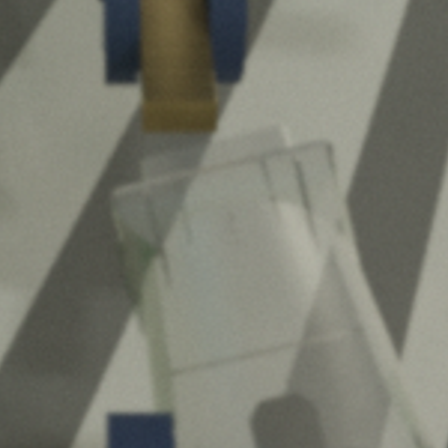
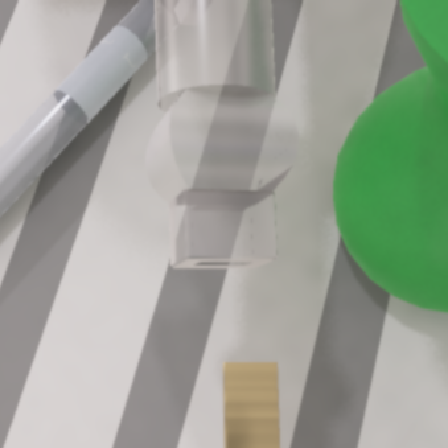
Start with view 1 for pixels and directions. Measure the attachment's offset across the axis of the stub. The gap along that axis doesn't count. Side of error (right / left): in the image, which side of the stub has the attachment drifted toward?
Right
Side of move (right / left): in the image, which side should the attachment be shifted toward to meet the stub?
Left
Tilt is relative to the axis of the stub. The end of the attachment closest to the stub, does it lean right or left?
It leans left.
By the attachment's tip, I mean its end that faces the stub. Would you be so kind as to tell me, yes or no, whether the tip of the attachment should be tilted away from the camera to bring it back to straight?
No
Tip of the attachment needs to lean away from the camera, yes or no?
No
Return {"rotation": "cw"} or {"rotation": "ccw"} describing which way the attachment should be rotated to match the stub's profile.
{"rotation": "cw"}
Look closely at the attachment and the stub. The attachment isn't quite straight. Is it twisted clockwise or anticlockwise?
anticlockwise
